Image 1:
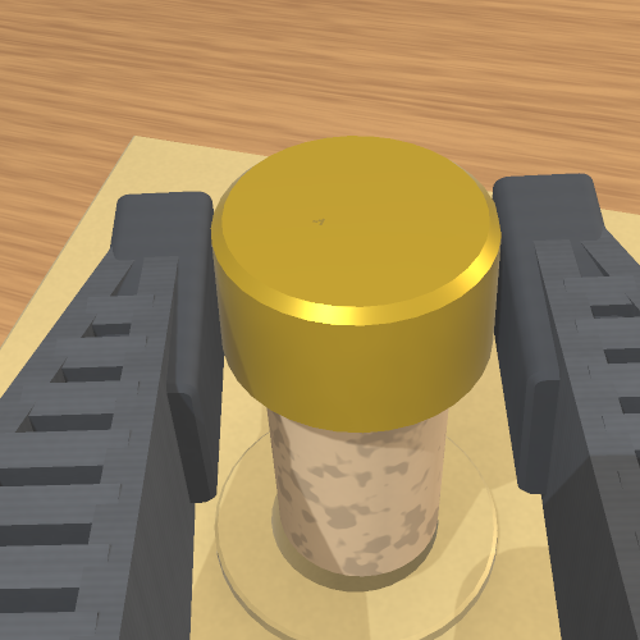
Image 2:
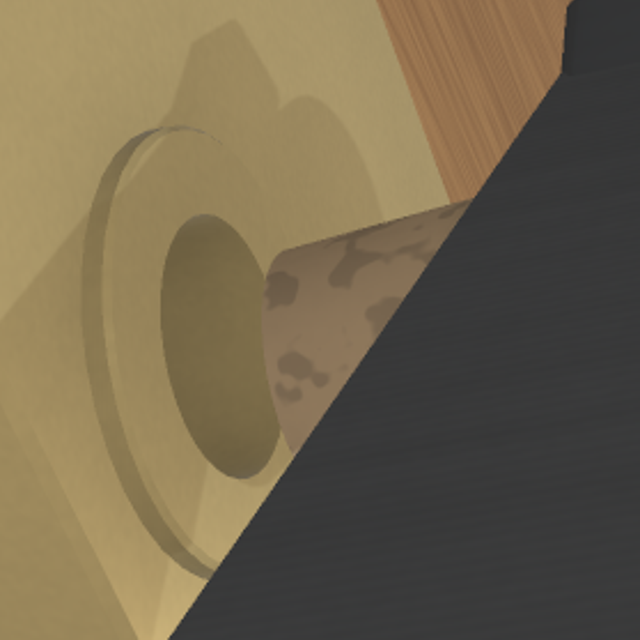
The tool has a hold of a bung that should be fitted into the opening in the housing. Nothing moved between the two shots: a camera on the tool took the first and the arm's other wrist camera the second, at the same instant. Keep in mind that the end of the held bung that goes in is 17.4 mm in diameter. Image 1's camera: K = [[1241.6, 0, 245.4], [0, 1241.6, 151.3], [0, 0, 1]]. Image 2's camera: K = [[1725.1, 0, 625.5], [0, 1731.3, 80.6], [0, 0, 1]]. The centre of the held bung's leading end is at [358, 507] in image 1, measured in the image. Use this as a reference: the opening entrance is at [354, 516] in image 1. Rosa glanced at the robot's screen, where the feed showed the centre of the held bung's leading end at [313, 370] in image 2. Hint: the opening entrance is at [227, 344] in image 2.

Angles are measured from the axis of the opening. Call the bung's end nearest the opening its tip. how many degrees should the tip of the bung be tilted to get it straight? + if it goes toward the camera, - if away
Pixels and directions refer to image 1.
-3.1°
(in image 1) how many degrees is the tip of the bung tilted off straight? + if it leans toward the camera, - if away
+3.1°
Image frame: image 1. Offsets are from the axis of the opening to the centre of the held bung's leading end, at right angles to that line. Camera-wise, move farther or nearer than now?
Farther
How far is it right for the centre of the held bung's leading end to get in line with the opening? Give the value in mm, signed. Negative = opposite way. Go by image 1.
-0.5
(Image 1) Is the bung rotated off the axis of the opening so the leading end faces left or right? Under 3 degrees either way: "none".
none
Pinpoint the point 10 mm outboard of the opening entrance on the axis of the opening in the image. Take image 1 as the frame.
[351, 460]
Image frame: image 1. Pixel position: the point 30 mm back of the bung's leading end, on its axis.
[355, 293]
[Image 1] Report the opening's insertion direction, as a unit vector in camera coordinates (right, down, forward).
[0.08, 0.77, 0.64]
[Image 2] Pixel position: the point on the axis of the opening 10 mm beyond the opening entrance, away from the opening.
[363, 316]
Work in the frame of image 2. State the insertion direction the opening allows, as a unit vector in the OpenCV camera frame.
[-0.96, 0.22, 0.19]
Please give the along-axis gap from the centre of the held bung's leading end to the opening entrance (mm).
6.7 mm
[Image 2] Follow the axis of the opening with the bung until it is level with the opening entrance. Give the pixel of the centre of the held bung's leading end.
[220, 389]
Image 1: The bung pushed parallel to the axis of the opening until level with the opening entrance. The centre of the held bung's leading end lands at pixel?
[359, 544]
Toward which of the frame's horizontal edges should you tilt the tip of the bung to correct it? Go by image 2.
Toward the top edge
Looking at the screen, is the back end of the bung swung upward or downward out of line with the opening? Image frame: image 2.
upward
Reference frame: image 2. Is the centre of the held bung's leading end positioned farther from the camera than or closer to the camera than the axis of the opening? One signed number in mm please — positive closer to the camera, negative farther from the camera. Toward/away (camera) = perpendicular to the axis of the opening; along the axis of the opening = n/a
+2.0
